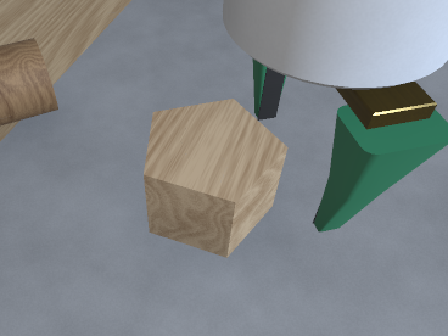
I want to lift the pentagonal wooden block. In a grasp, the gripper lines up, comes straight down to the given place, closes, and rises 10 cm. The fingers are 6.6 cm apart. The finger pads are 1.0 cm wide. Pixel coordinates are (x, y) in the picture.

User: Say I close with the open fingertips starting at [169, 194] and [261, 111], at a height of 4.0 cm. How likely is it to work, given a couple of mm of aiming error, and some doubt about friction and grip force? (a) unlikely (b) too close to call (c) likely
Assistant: b
